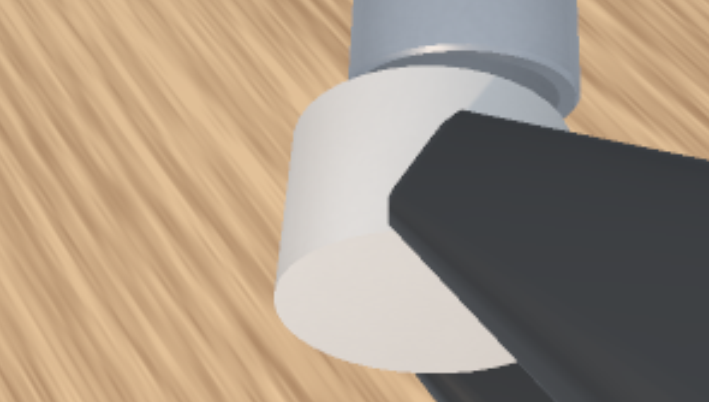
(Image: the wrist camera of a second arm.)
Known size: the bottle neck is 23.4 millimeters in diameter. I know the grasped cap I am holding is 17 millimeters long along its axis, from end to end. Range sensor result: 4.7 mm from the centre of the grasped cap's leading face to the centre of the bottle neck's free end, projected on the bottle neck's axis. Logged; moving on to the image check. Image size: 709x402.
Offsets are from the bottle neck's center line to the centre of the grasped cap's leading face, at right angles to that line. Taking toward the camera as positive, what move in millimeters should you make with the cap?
1 mm
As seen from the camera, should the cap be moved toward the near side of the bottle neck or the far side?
near
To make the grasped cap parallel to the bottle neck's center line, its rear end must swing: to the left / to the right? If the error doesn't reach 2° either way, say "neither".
neither
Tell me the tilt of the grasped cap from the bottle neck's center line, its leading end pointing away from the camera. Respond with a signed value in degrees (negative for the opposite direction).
11
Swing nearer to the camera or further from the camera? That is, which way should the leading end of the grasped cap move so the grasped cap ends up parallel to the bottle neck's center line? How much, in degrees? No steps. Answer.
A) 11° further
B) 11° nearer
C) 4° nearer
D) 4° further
B
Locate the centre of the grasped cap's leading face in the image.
(432, 147)
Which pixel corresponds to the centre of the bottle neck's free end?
(464, 100)
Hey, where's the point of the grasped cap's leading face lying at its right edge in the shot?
(571, 150)
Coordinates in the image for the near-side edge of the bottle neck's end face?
(466, 50)
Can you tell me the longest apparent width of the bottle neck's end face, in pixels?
223
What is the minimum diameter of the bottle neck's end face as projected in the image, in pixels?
92
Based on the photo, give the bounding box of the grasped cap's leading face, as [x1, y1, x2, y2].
[293, 63, 572, 219]
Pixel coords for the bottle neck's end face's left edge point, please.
(352, 98)
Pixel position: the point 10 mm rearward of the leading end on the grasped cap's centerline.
(429, 238)
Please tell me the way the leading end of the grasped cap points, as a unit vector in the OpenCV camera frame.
[0.01, -0.74, 0.68]
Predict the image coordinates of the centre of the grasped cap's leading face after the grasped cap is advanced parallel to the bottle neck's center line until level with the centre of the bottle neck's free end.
(433, 103)
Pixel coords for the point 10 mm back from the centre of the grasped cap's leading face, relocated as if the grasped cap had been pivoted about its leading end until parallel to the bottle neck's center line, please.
(430, 246)
